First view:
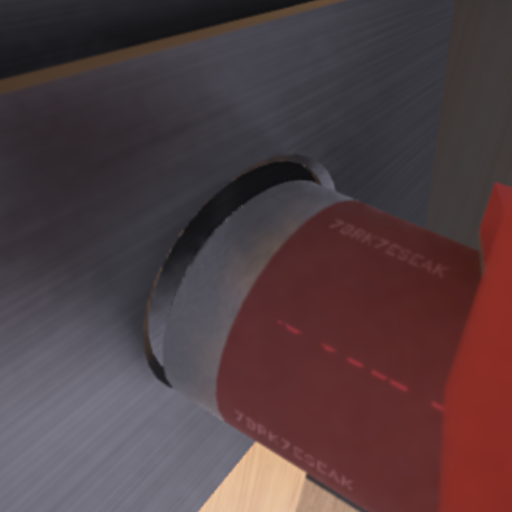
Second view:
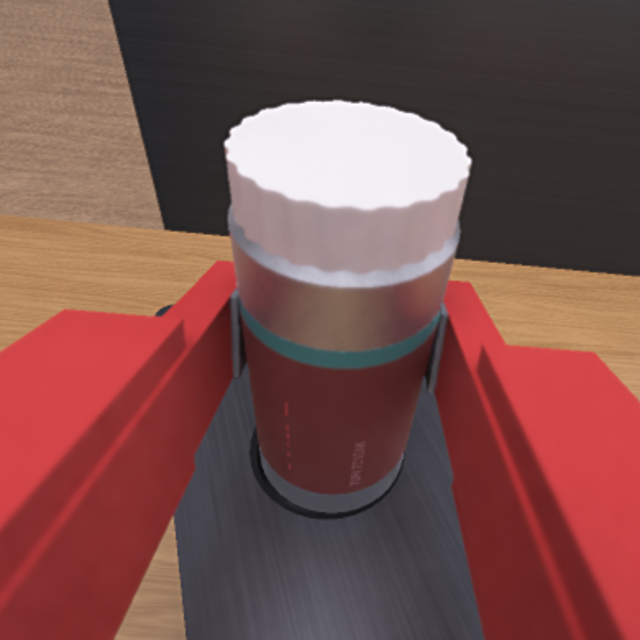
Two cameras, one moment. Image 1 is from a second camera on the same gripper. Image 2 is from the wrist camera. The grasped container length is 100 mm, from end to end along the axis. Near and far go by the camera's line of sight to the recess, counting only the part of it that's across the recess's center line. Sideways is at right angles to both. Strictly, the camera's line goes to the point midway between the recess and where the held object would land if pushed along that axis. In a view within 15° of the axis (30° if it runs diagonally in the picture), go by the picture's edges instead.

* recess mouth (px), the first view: (262, 269)
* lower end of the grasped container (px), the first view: (260, 282)
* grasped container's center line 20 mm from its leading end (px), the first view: (342, 323)
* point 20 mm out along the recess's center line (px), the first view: (343, 309)
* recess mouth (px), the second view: (328, 443)
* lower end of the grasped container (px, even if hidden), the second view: (332, 446)
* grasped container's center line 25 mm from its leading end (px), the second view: (335, 399)
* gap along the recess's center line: 0.0017 m
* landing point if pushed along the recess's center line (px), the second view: (332, 449)
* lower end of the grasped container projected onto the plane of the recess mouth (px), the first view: (254, 279)
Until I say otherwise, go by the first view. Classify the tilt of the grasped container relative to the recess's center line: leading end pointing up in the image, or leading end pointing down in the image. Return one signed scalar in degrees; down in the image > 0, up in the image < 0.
0
